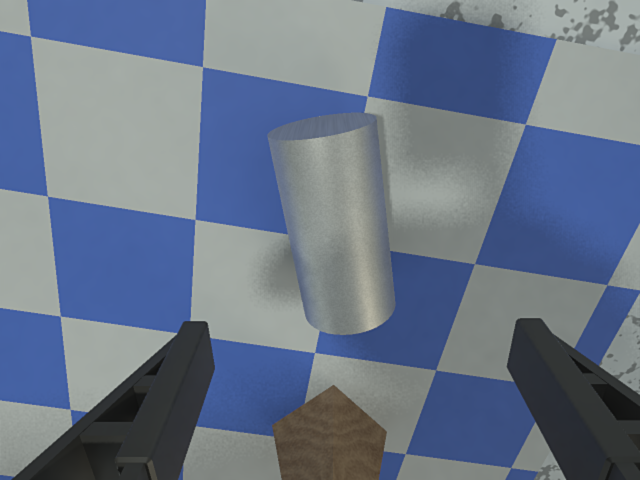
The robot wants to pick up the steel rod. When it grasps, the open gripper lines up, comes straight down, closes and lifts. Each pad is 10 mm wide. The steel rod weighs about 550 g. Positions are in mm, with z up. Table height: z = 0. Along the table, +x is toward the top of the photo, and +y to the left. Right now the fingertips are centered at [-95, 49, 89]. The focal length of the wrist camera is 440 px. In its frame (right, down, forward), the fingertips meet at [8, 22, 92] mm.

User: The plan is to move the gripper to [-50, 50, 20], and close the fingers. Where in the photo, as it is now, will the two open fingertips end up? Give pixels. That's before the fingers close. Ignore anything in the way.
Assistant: [244, 81] and [446, 76]

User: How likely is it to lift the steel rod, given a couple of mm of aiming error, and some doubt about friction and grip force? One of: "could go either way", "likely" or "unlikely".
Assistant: unlikely
